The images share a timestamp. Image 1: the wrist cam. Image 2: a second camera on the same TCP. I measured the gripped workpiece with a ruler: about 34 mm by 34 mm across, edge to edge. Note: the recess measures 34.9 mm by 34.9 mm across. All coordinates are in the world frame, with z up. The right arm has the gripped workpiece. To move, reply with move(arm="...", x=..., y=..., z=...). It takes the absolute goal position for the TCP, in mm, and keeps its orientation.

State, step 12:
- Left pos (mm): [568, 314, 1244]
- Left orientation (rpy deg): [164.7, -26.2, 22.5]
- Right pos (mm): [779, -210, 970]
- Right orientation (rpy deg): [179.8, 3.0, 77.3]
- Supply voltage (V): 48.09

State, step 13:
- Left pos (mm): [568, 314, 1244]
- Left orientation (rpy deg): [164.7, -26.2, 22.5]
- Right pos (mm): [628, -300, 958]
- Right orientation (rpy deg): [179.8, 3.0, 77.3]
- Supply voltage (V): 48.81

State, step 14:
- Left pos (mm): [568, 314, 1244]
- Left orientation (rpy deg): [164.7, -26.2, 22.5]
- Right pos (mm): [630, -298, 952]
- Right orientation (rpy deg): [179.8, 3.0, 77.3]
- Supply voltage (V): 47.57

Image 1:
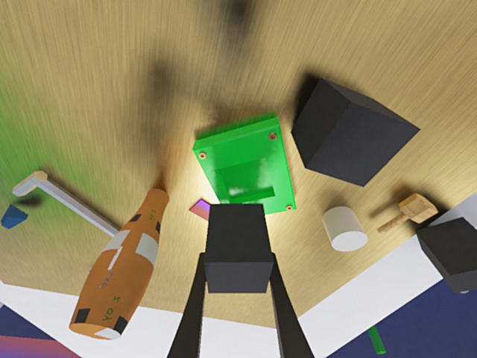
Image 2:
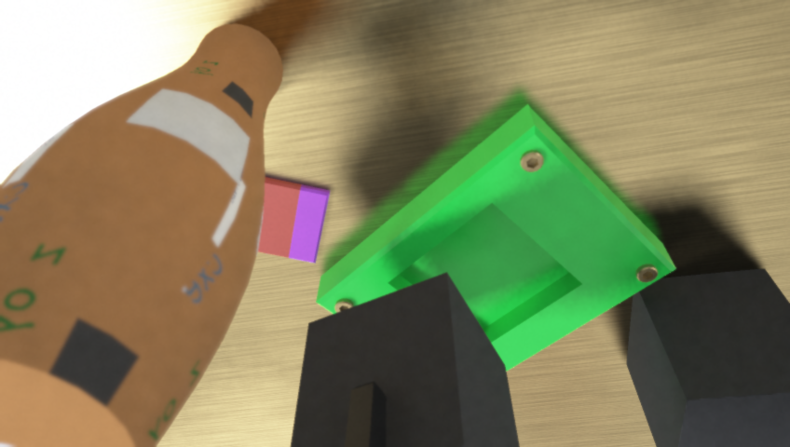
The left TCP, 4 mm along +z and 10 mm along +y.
move(arm="left", x=568, y=324, z=1248)
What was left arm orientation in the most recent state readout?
[164.7, -26.2, 22.5]
